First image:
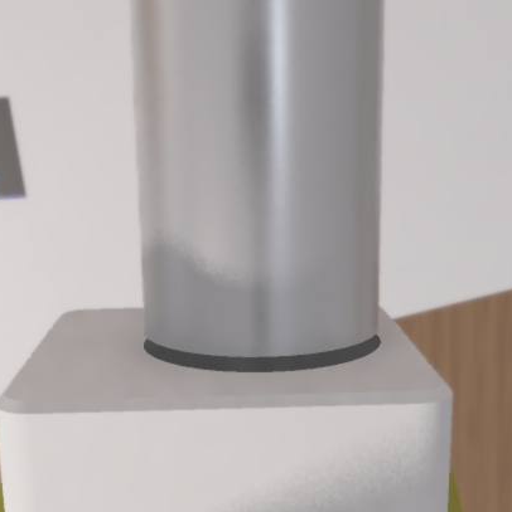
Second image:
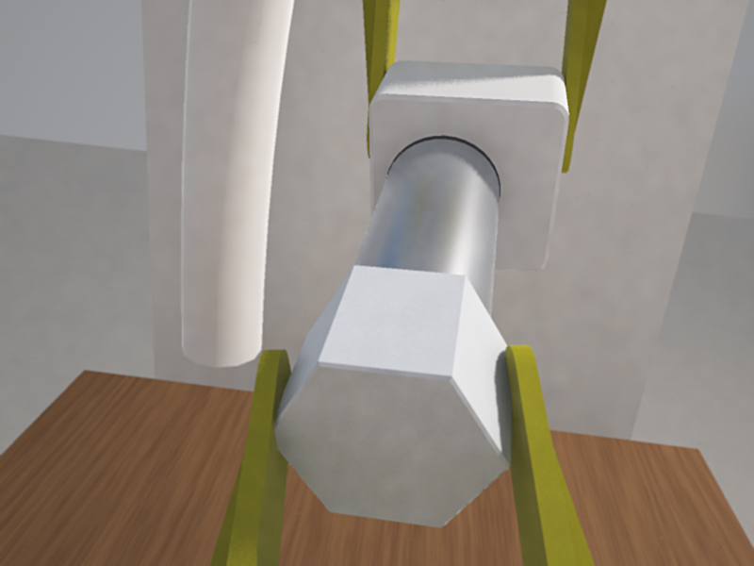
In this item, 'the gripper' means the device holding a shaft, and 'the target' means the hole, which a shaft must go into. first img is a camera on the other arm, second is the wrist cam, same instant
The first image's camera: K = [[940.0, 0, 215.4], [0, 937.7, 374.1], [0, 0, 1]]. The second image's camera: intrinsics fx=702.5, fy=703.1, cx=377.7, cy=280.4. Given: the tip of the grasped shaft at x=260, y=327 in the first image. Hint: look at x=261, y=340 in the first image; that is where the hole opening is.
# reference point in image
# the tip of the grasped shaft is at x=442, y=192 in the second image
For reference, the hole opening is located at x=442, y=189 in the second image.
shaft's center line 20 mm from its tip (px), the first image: x=258, y=169
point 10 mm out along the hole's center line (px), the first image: x=260, y=263
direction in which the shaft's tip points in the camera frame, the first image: [0.03, 0.96, 0.28]
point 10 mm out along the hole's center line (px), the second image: x=438, y=207
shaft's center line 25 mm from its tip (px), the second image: x=431, y=240
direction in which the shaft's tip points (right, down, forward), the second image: [0.17, -0.55, 0.82]
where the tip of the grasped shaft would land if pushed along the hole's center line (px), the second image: x=442, y=189
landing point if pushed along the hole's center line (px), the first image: x=260, y=340
